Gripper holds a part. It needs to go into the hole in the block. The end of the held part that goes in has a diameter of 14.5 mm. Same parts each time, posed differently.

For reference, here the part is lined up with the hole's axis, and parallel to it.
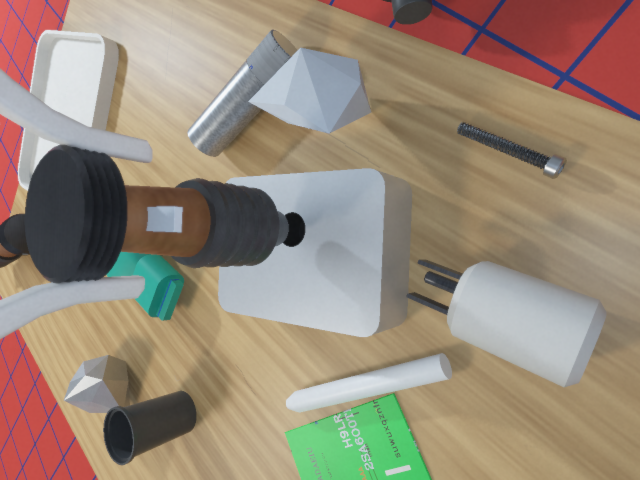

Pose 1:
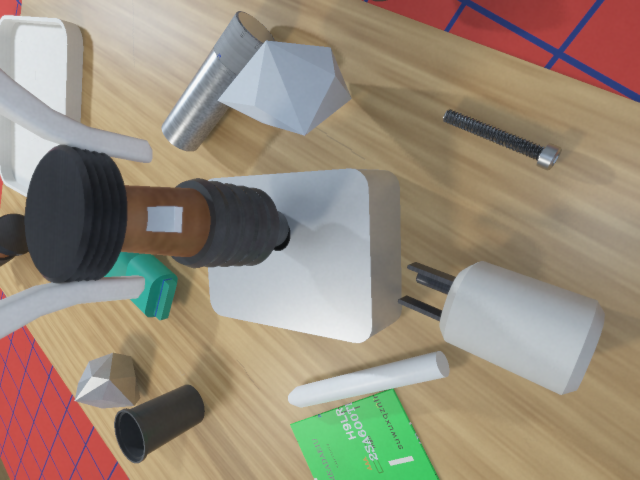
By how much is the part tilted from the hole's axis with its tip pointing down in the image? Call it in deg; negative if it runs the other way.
8

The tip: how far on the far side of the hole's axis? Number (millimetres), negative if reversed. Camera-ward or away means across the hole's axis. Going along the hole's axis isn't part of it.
-0.7

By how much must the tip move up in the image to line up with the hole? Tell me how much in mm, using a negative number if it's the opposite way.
-1.9
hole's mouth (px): (276, 233)
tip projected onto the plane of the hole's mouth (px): (276, 228)

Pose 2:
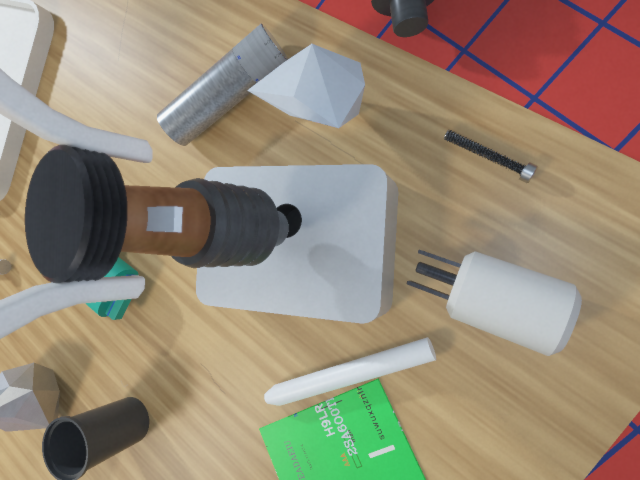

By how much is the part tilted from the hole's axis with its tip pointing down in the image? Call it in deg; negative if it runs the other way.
-5

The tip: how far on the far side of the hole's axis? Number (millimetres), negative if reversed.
-1.2

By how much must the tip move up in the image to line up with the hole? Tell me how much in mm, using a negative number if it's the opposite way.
4.0
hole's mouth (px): (285, 220)
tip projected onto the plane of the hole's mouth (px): (286, 230)

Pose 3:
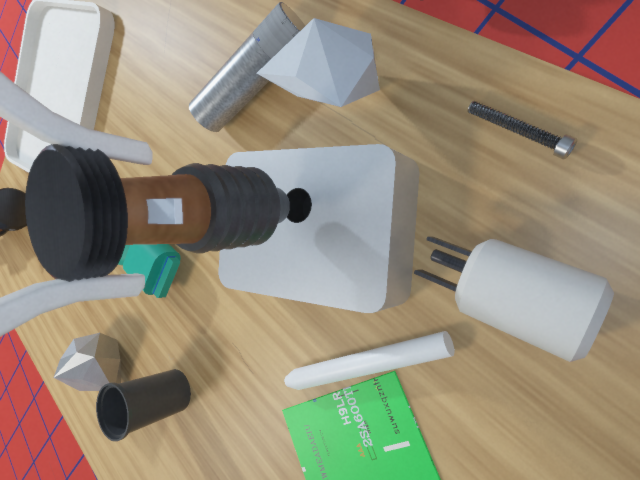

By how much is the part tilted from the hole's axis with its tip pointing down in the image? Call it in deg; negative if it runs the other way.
-7

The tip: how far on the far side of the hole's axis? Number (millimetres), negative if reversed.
2.5

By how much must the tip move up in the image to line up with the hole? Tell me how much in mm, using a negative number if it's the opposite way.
1.3
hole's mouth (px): (297, 205)
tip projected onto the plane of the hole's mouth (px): (291, 207)

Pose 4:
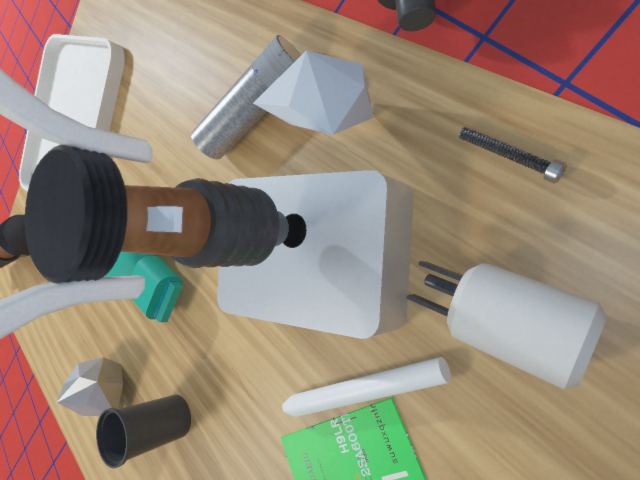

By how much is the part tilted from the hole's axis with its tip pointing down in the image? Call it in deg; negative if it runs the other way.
-2

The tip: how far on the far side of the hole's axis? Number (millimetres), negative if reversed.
0.1
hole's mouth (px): (292, 230)
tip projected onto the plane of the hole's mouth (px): (292, 230)

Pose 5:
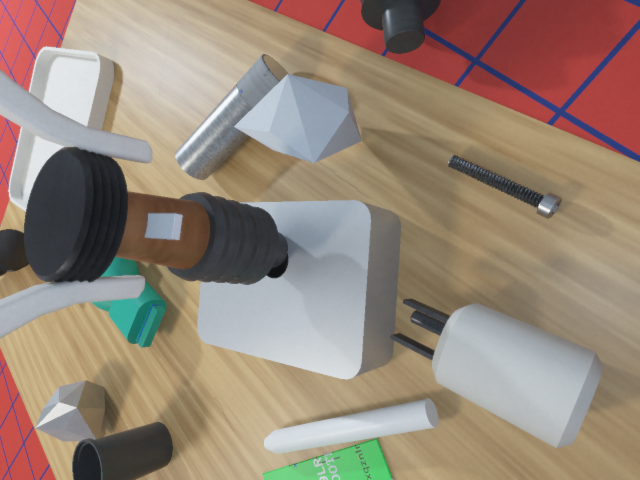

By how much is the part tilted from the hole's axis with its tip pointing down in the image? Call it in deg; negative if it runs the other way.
3

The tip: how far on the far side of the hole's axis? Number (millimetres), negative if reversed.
-0.7

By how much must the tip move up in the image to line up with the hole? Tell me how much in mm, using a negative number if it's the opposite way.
-4.2
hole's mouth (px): (274, 260)
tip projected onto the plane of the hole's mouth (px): (276, 249)

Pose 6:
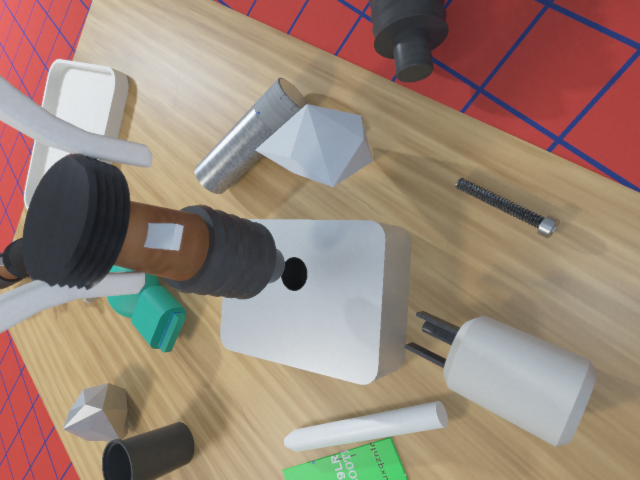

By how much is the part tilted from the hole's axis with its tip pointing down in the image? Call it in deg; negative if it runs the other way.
8

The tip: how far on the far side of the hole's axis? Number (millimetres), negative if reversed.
-1.6

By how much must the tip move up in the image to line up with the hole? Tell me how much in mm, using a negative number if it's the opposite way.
-3.5
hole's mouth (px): (293, 273)
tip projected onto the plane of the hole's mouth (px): (296, 265)
